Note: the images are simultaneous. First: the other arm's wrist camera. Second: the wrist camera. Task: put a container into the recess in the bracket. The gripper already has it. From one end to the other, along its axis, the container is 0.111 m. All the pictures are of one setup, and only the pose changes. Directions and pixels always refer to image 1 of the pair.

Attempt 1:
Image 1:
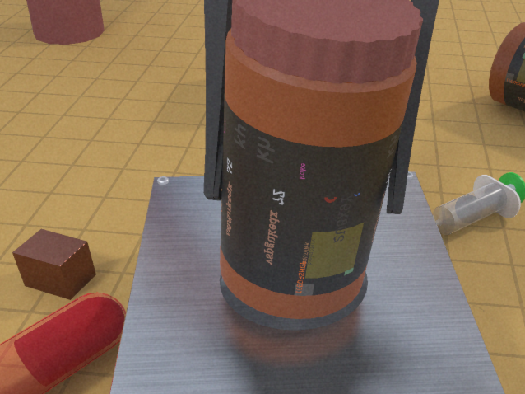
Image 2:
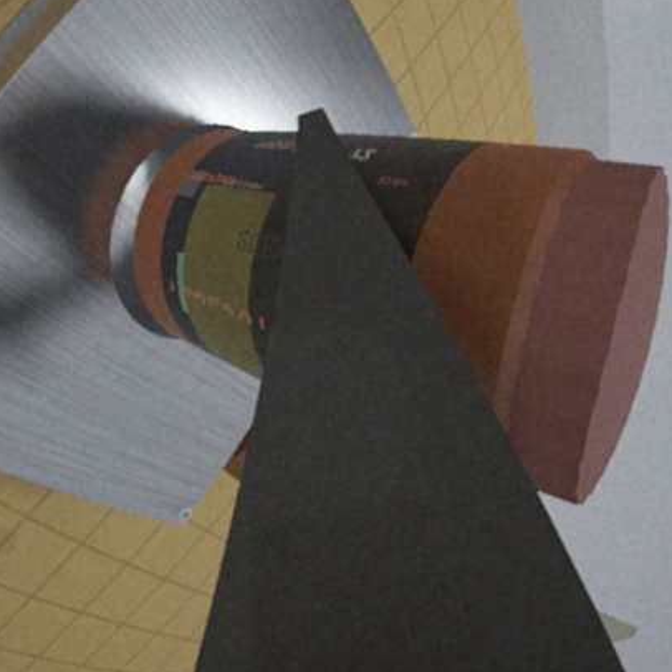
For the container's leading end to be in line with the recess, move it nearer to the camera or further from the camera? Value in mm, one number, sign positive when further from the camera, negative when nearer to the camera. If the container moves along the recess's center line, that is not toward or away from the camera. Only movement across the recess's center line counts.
1.3

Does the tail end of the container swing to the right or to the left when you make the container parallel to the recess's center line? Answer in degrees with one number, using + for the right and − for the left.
-5.5

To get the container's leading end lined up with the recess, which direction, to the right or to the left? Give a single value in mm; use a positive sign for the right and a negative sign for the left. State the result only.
0.9

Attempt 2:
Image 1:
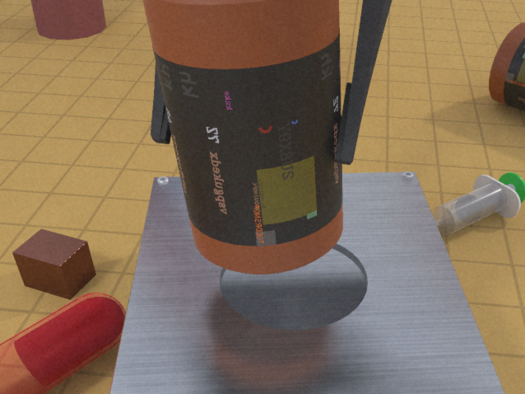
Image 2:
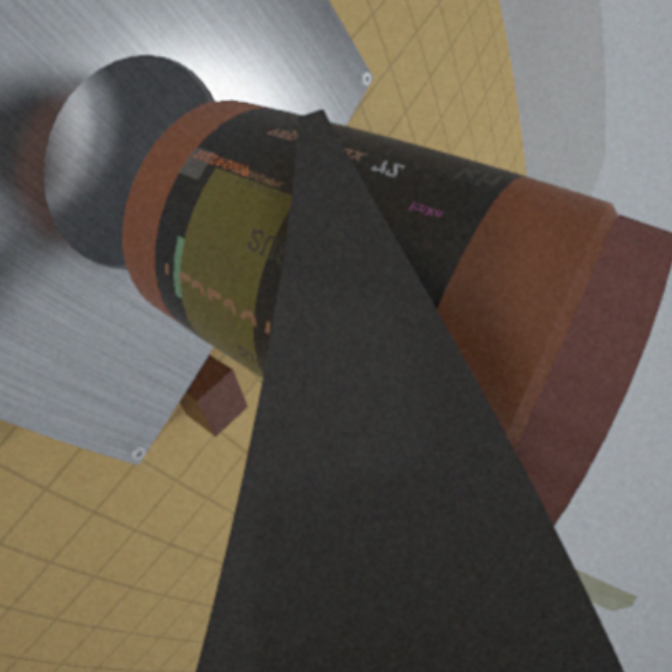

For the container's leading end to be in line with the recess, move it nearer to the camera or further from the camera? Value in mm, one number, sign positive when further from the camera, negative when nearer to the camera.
-2.0

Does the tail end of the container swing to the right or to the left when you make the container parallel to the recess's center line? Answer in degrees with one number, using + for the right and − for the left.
4.4

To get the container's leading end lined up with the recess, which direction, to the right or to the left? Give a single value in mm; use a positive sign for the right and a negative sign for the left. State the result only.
10.6
